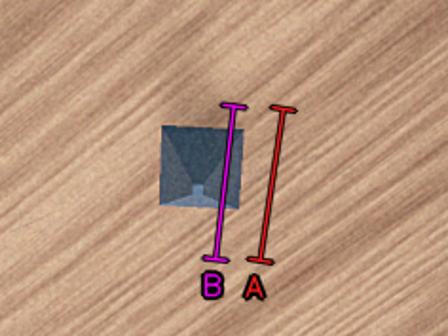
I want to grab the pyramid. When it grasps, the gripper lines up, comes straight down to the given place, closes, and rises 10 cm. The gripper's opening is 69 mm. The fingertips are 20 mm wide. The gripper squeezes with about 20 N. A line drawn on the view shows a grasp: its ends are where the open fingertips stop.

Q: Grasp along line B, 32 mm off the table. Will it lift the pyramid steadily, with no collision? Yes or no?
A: Yes
